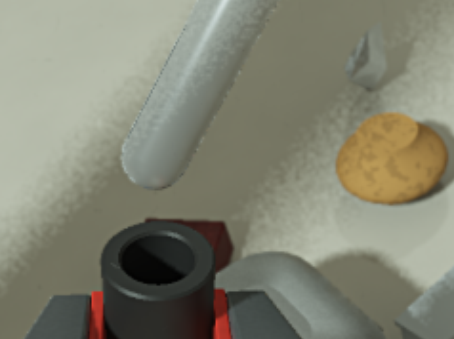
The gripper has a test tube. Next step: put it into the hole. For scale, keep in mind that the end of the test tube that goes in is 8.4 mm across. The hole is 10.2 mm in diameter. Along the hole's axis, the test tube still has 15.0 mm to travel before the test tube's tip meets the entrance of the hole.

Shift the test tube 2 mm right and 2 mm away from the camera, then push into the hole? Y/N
No. Tilt the test tube's rear end 27.7° left and 17.3° towards the camera, pivoting on its tip. Then make that move, and slide it straight in.
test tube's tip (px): (140, 183)
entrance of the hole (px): (157, 257)
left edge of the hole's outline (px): (121, 257)
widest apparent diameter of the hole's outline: 73 px
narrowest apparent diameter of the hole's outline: 50 px
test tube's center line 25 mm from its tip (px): (236, 2)
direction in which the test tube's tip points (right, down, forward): [-0.44, 0.81, 0.38]
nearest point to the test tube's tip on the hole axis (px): (156, 171)
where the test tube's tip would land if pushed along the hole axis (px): (142, 269)
